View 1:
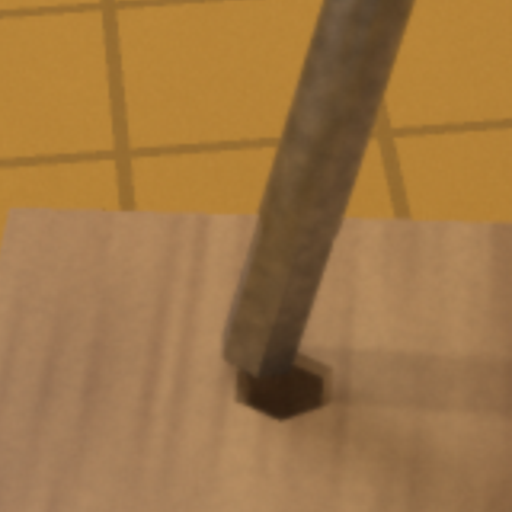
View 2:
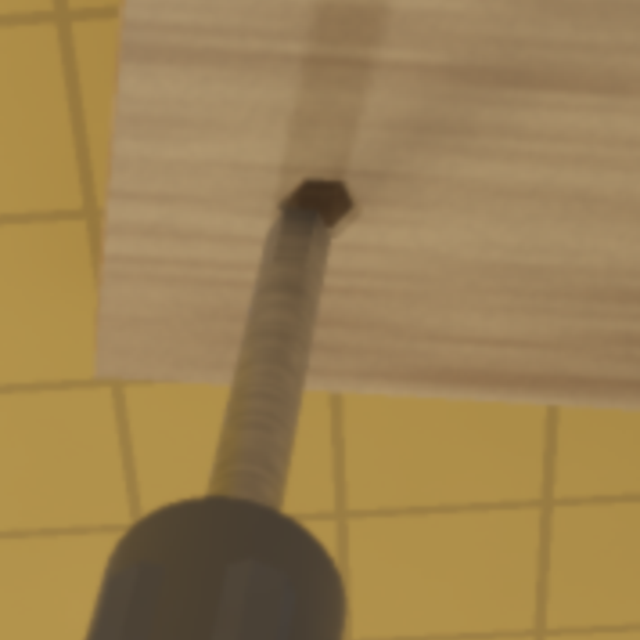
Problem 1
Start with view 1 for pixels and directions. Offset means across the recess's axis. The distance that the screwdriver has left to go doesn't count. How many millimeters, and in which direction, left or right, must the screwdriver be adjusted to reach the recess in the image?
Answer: 1.7 mm, right

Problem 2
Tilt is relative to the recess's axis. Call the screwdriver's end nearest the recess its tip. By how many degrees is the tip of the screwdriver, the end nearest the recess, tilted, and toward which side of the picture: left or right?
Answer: 16° to the left

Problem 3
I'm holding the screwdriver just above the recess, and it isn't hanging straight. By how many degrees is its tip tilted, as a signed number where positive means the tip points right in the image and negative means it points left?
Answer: -16°

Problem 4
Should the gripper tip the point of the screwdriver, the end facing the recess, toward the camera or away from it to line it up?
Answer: Away from it

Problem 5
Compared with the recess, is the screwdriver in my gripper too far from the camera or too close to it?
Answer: It's too far from the camera.
